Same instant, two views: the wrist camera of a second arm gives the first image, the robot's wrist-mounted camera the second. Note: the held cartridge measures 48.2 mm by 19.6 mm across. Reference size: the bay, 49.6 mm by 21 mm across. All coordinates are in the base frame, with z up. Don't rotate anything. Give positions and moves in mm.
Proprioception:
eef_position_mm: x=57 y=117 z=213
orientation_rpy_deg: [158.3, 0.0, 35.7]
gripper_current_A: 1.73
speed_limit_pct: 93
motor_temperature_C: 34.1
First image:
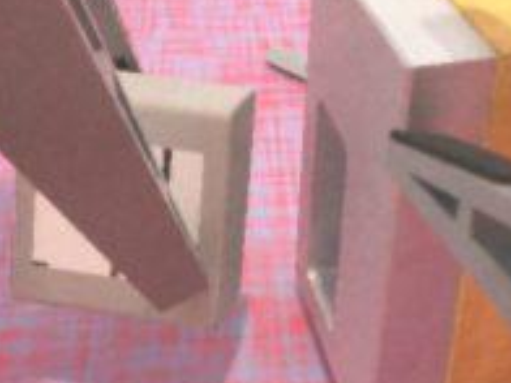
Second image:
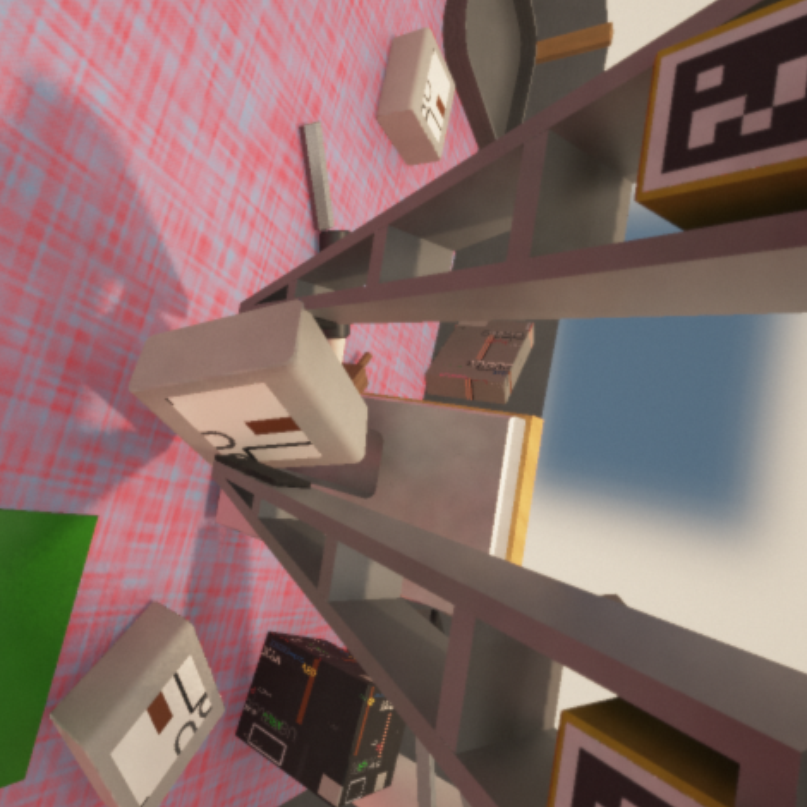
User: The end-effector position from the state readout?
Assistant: x=57 y=117 z=213

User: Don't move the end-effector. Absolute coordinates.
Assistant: x=57 y=117 z=213
